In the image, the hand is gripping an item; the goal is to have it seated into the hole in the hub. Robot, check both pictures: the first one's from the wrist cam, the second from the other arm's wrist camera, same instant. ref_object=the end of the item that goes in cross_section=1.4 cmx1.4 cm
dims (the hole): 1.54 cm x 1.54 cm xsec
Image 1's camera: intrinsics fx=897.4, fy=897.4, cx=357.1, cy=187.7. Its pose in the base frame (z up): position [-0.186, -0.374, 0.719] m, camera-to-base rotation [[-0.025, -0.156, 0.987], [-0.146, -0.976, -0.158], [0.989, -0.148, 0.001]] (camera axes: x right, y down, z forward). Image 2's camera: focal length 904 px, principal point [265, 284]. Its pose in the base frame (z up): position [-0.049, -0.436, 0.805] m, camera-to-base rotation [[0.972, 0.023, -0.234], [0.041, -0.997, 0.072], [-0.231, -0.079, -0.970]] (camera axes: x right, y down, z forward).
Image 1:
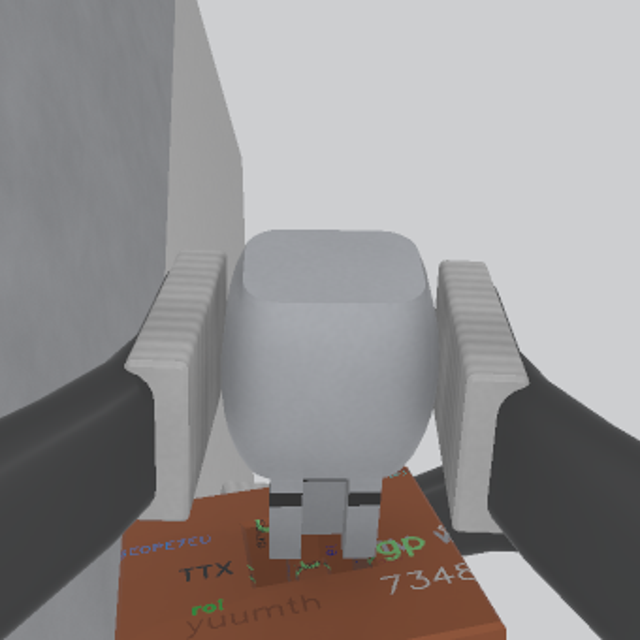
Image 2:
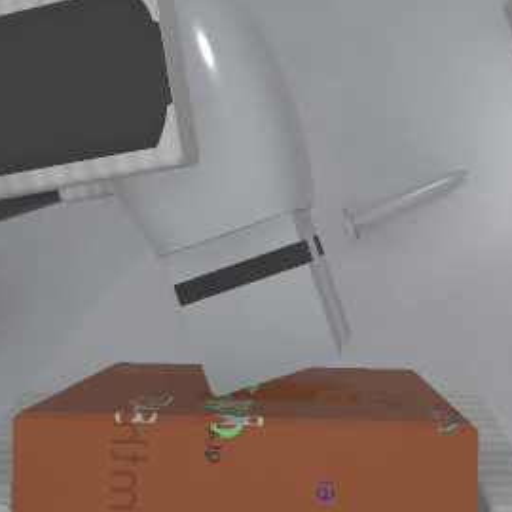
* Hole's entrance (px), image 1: [306, 543]
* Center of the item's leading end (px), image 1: [320, 518]
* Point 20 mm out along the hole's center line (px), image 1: [296, 405]
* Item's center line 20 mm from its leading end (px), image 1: [326, 408]
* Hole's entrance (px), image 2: [281, 389]
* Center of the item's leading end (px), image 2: [286, 366]
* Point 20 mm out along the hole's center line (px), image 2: [284, 212]
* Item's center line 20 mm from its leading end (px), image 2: [226, 193]
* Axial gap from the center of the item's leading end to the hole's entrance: 3 mm
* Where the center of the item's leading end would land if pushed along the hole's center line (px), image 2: [286, 392]
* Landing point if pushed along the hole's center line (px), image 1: [321, 537]
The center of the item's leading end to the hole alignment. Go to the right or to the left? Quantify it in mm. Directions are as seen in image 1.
2 mm left
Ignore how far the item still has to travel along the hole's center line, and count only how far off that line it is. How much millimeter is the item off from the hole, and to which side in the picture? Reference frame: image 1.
2 mm to the right
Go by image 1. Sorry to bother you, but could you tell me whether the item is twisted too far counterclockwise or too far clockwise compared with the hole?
Clockwise
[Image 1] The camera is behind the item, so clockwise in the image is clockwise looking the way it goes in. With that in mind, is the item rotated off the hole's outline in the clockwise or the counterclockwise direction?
It's rotated off in the clockwise direction.
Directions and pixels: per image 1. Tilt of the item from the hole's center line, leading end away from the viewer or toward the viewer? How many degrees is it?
19.9° away
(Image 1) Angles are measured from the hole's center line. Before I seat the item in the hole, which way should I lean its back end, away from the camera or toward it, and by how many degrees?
Away from the camera, by 19.9 degrees.
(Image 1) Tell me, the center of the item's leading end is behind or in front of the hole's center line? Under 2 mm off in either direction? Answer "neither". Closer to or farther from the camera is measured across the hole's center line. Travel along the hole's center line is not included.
neither
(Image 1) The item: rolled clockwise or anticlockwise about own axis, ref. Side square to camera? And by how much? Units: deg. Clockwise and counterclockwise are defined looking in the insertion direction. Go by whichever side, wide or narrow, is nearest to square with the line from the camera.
4.0° anticlockwise
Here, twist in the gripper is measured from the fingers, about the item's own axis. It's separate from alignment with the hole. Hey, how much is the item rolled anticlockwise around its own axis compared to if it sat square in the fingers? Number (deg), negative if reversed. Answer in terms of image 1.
+3.8
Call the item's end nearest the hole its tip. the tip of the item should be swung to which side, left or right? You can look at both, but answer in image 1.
right
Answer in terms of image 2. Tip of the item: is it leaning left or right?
Right.
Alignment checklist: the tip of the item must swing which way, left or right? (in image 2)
left
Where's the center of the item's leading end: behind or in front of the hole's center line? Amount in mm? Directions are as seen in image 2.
2 mm in front
